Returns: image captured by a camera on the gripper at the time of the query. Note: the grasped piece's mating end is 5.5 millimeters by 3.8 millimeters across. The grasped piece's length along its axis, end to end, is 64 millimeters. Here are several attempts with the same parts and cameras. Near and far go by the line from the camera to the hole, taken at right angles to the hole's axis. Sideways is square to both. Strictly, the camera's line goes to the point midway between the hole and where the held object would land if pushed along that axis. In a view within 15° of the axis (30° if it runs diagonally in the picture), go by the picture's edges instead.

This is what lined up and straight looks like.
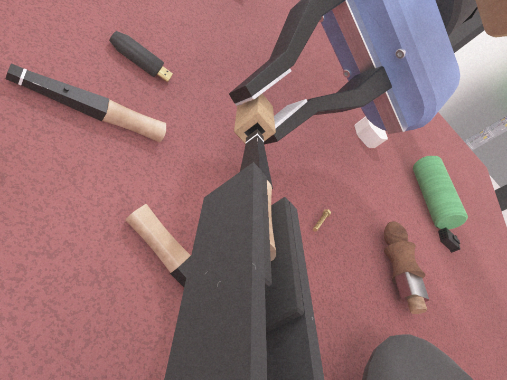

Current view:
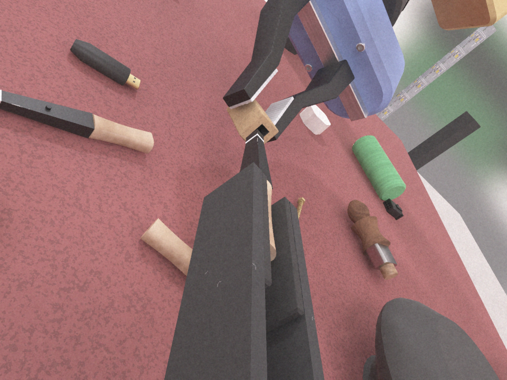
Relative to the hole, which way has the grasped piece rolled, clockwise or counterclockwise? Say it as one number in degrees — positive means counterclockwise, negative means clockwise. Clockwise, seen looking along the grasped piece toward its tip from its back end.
0
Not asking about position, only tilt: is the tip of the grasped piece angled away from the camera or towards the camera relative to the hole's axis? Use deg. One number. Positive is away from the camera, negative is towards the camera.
+8
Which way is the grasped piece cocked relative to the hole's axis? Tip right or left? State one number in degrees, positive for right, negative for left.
+12
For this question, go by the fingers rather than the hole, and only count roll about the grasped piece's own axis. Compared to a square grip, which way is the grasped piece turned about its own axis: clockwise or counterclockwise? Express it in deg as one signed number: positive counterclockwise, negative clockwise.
0
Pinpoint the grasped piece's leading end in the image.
[254, 136]

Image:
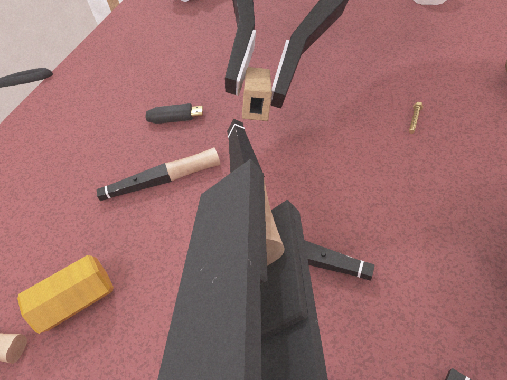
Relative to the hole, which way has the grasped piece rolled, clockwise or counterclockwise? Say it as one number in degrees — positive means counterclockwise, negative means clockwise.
-22
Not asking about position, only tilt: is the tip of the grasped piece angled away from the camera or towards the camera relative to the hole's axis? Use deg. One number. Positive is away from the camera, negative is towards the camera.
-1
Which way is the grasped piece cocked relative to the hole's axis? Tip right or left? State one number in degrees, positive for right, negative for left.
-9
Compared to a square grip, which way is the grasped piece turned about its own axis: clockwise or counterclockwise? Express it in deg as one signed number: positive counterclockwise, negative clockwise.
+24
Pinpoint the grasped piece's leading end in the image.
[234, 126]
